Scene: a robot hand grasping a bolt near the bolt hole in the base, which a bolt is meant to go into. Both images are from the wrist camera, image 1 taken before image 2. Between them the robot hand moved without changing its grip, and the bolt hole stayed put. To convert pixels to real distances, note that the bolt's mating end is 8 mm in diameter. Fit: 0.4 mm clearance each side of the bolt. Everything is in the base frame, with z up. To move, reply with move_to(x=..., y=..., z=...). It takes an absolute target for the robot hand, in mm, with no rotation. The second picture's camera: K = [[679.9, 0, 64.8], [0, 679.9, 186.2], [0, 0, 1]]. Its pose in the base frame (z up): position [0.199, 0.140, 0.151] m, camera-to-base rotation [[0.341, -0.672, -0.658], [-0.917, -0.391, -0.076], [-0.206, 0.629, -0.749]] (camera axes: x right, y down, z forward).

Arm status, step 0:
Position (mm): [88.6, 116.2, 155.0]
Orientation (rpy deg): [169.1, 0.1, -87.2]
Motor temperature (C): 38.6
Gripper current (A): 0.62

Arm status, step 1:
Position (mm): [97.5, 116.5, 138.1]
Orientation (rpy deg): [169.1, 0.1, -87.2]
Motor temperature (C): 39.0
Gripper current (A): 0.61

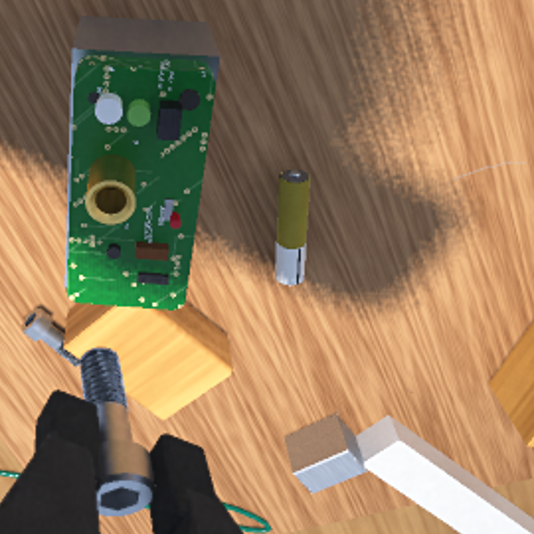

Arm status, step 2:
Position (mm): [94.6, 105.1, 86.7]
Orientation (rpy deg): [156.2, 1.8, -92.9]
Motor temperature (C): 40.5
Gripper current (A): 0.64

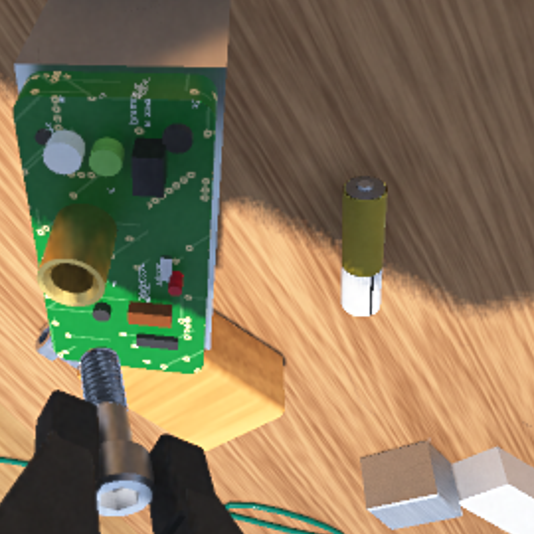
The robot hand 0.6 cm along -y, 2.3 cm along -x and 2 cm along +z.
move_to(x=71.6, y=99.1, z=106.7)

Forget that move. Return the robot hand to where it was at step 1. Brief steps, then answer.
Now at [94.6, 105.1, 86.7]
Move by [2.9, 11.4, 51.4]
x: 94.6 + 2.9 = 97.5
y: 105.1 + 11.4 = 116.5
z: 86.7 + 51.4 = 138.1
Final answer: move_to(x=97.5, y=116.5, z=138.1)
